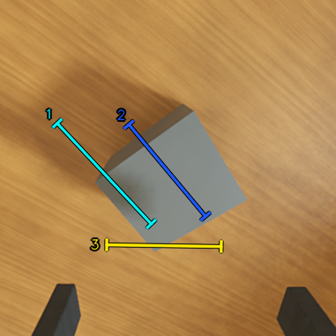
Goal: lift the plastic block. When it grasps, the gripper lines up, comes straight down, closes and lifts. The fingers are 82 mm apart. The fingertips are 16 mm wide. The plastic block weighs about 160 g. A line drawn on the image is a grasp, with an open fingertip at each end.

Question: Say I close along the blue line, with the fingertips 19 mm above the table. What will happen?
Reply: It's held firmly, and lifts cleanly.
